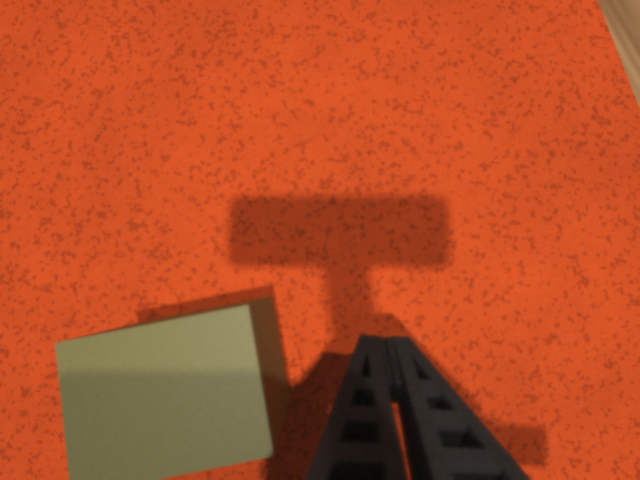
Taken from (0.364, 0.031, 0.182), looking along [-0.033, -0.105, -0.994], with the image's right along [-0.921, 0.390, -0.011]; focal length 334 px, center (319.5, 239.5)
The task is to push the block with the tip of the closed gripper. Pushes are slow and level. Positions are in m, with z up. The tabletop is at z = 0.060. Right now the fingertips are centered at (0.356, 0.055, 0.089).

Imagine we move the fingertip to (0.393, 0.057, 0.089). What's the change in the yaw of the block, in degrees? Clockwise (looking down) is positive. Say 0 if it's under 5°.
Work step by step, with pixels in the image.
The push goes from (383, 345) to (260, 407).
In the image, it goes mostly left.
The center of mass is at (193, 374). Projected to the push's height, it's at (179, 385).
The push's line passes below the center of mass.
Pushing left, below the center of mass, turns it clockwise.
Answer: 24

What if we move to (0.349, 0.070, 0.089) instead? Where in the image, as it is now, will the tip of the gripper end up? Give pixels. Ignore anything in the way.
(430, 390)

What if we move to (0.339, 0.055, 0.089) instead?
(439, 321)
